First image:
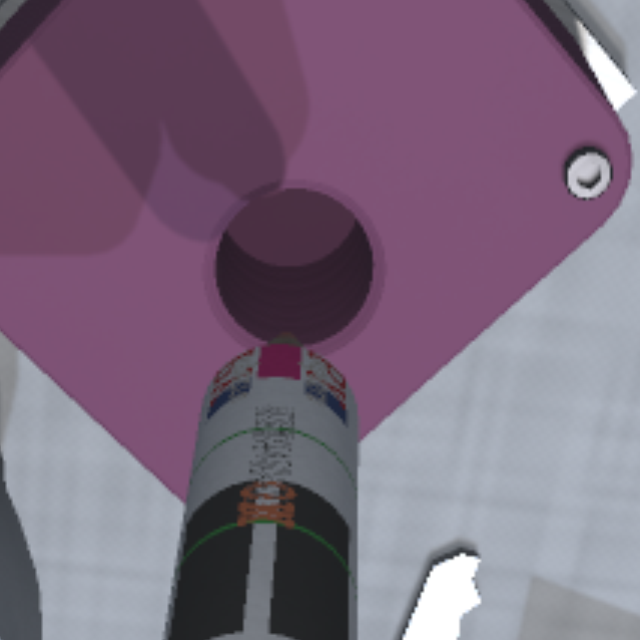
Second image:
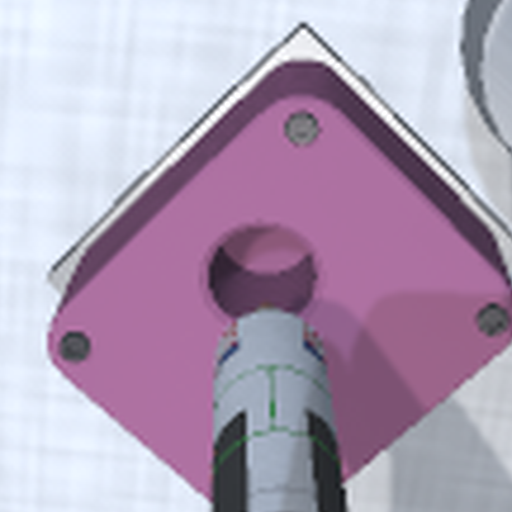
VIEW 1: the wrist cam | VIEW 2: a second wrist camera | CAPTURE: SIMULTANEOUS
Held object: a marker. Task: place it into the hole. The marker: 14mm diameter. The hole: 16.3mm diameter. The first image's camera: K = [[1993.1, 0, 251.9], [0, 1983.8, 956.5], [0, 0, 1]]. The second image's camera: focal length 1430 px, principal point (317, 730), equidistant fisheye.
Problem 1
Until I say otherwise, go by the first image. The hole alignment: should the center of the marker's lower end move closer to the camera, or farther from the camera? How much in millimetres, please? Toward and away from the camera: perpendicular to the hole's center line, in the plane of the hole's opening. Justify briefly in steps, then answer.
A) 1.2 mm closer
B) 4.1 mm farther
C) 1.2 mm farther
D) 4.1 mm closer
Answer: The first image: leading end at (286, 338), hole at (294, 273)
The second image: leading end at (266, 305), hole at (262, 280)
Let g be the gap along the axis, d the offset away from the first image's camera, and s the offset to the right in the first image
s ≈ -1.2 mm
In the first image it looks 5.9 mm out along the axis: 0.32 g + 0.95 d + 0.01 s = 5.9
In the second image it looks 3.6 mm out along the axis: 0.33 g - 0.93 d + 0.16 s = 3.6
Solving: g = 14.9 mm, d = 1.2 mm
So: A

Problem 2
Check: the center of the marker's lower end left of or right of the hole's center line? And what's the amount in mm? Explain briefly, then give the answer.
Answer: Leading end at (286, 338), hole at (294, 273)
Gap along the axis ≈ 14.8 mm
Pushed straight in, it lands at (283, 286)
Its miss has a component of 11.4 px left
Scale that way ≈ 9.75 px/mm
Offset = 11.4 / 9.75 = 1.2 mm
So: left, 1.2 mm
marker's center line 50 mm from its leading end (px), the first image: (266, 571)
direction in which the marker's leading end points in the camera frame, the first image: [0.04, -0.61, 0.79]
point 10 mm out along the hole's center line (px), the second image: (259, 303)
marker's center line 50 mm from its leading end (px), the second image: (276, 465)
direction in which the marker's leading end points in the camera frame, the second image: [-0.05, -0.61, 0.79]
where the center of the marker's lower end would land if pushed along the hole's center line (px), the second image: (269, 271)

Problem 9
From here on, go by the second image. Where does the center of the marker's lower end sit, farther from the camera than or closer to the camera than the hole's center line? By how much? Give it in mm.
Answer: closer, 1.5 mm

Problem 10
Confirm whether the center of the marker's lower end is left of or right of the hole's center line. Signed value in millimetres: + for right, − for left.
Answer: 0.9

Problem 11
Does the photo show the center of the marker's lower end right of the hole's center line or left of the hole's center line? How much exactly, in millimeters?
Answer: right, 0.9 mm
